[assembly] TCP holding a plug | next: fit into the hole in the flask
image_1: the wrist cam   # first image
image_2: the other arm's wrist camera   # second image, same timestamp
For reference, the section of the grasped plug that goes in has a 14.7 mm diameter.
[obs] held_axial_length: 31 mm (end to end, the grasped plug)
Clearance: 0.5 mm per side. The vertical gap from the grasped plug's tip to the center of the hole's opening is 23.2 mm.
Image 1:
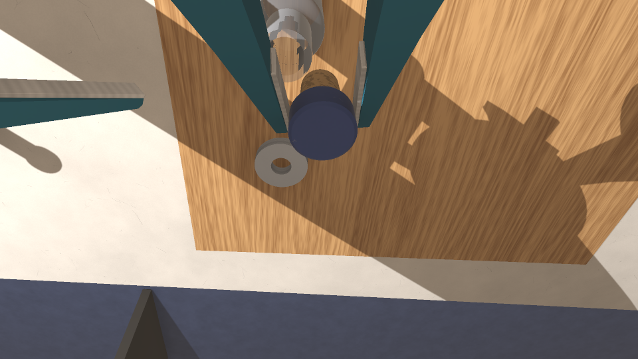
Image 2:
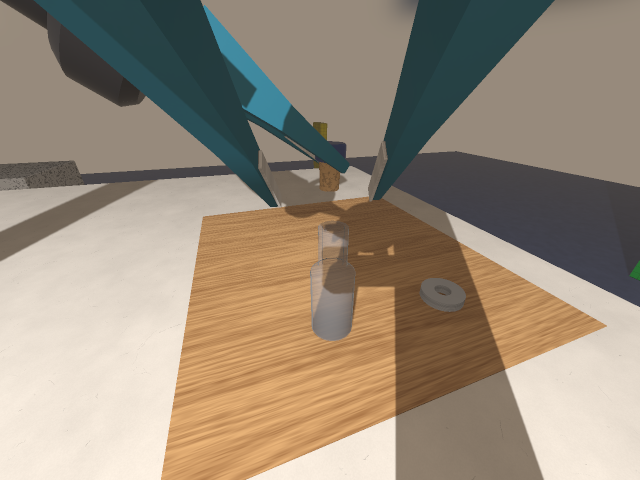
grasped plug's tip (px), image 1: (319, 87)
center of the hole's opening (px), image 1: (284, 56)
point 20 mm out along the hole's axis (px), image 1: (282, 76)
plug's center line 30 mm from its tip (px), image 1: (322, 132)
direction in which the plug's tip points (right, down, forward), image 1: [-0.03, -0.63, 0.77]
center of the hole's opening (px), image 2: (333, 226)
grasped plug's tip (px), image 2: (329, 189)
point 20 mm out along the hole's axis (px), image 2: (334, 199)
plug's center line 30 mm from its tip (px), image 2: (330, 143)
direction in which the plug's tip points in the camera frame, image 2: [-0.03, 0.90, 0.44]
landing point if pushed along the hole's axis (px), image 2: (328, 219)
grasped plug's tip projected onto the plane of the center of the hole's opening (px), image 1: (318, 63)
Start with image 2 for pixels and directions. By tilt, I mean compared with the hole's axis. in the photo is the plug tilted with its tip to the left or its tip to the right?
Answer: left
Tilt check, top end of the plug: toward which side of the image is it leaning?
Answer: Right
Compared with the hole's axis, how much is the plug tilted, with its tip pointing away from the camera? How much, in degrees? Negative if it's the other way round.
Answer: -1.0
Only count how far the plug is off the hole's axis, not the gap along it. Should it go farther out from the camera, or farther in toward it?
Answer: Farther in toward the camera, 13.1 mm.
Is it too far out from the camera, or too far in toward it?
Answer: Too far out from the camera, 13.1 mm.
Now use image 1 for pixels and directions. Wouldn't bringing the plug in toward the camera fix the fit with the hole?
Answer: Yes
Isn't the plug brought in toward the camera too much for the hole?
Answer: No
